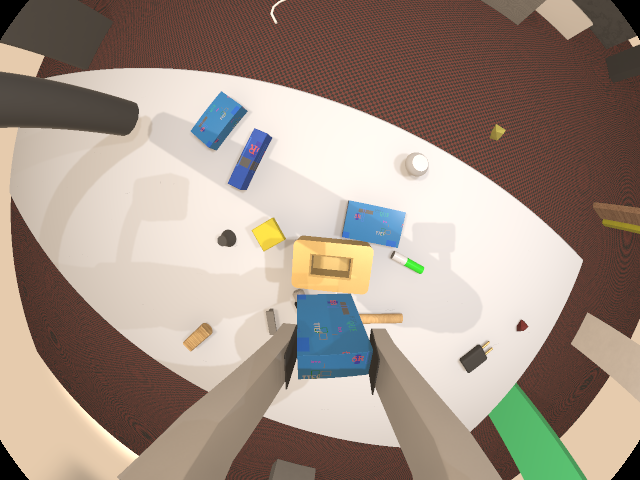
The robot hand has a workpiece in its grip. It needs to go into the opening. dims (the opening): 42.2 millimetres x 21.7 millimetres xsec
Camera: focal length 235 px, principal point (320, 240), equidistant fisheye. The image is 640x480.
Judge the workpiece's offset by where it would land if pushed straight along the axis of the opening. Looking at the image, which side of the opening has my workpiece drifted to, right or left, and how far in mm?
Left, 2 mm
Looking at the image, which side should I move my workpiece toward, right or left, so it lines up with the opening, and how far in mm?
Right, 2 mm
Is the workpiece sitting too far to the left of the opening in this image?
Yes
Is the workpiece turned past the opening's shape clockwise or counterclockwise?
counterclockwise
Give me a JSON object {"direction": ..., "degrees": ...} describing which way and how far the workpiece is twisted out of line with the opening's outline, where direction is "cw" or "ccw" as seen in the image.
{"direction": "ccw", "degrees": 3}
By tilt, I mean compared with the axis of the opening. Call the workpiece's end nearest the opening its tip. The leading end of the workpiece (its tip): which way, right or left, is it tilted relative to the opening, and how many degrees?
Left, 10°
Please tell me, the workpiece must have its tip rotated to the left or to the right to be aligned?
To the right.
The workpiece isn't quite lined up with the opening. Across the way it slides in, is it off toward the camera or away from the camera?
away
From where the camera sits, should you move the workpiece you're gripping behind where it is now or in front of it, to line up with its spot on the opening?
In front
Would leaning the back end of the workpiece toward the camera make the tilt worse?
No
